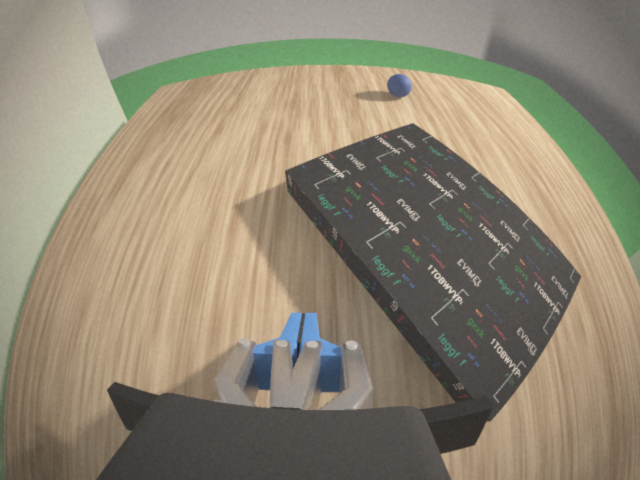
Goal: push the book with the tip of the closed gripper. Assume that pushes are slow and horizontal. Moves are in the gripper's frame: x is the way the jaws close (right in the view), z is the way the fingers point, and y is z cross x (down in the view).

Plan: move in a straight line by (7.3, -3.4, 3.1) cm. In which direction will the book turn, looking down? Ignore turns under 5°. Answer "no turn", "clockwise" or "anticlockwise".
no turn
